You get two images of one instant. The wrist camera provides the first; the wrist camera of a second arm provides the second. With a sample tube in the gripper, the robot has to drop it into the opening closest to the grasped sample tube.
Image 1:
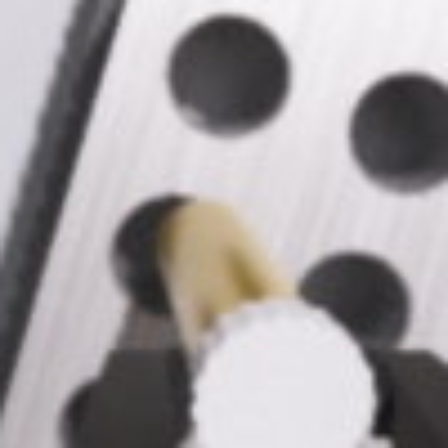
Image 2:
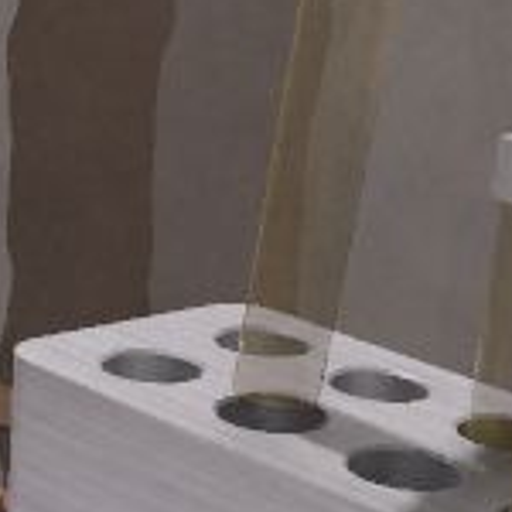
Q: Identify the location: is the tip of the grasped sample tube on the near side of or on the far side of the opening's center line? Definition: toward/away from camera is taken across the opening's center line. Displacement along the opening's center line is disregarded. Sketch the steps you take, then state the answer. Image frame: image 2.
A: Tip at (274, 399), opening at (270, 412)
Gap along the axis ≈ 0.7 mm
Pushed straight in, it lands at (274, 403)
Its miss has a component of 10.0 px to the far side
Scale that way ≈ 1.86 px/mm
Offset = 10.0 / 1.86 = 5.4 mm
So: Far side

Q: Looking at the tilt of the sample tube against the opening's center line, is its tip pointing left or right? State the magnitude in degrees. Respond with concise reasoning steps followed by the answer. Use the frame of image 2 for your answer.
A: Tip at (274, 399)
50 mm back along its center line: (328, 115)
If it were straight, that would be at (304, 112)
The difference has a component of 23.7 px right
At about 6.07 px/mm, that's 23.7 / 6.07 = 3.9 mm
Its rear end leans asin(3.9 / 50) = 4° that way, so its tip points left
So: 4° left
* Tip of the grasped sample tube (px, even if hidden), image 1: (205, 247)
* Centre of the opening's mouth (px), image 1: (172, 257)
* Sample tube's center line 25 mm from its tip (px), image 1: (221, 279)
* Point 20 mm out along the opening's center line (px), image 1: (176, 275)
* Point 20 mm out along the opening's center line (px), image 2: (282, 301)
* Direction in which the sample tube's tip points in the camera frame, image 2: [-0.17, 0.91, 0.37]
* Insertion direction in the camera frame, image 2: [-0.09, 0.92, 0.39]
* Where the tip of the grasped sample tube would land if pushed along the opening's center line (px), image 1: (204, 246)

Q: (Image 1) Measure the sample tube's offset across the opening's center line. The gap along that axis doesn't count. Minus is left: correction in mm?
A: -5.1 mm

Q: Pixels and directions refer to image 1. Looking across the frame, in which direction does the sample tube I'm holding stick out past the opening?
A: To the right.
